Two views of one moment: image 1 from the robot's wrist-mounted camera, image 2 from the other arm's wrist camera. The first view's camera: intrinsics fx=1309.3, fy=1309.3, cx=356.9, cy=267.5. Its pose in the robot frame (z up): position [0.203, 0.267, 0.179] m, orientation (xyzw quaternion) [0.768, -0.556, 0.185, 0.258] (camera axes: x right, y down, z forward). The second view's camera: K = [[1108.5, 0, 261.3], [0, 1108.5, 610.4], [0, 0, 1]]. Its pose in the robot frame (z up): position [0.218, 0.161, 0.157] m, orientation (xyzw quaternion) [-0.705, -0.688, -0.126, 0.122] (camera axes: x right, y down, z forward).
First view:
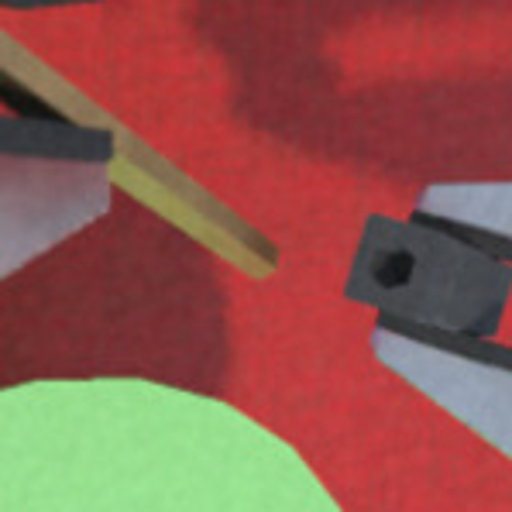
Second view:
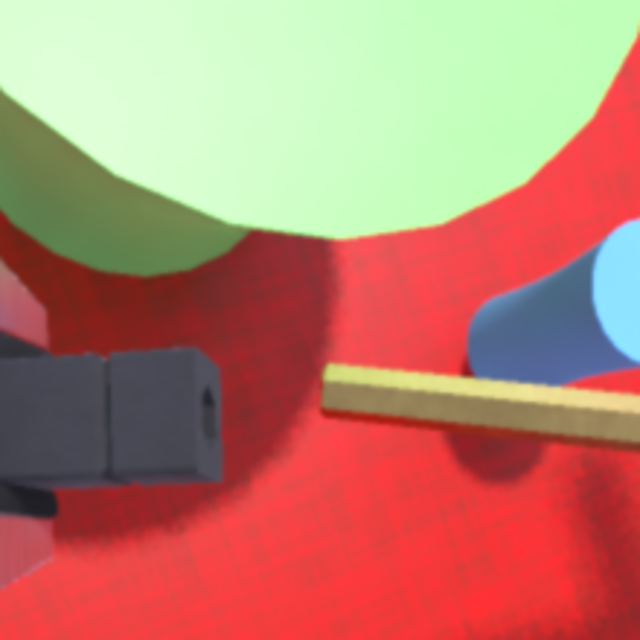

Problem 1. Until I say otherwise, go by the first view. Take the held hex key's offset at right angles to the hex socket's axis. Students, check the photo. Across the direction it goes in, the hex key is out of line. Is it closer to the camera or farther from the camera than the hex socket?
Farther

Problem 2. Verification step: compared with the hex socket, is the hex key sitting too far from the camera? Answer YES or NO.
YES
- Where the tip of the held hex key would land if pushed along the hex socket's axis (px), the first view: (291,268)

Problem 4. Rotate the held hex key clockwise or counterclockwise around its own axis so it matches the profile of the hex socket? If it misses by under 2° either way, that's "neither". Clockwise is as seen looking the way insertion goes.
Clockwise

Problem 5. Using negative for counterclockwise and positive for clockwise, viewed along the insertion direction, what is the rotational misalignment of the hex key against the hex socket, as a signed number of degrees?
-15.7°

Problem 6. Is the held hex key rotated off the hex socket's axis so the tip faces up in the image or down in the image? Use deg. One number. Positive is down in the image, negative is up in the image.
9.3

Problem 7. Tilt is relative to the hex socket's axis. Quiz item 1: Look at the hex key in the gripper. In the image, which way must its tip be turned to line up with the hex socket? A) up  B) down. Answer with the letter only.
A
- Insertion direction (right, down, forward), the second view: [-0.98, 0.02, 0.18]
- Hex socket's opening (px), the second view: (209,417)
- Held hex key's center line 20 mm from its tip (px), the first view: (172,194)
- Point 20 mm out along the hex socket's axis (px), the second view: (478,403)
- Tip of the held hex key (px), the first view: (261,259)
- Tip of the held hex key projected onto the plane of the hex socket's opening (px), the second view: (236,395)
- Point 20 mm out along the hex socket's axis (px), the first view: (313,237)
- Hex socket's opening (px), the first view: (392,265)

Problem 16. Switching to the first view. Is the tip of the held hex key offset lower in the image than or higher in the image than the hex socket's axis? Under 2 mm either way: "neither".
Lower

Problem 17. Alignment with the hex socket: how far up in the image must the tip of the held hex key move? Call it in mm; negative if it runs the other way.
3
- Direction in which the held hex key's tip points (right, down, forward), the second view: [-0.97, -0.14, 0.18]
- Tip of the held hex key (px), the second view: (322,390)

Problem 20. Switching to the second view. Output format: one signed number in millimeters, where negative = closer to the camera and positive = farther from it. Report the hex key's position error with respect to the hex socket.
11
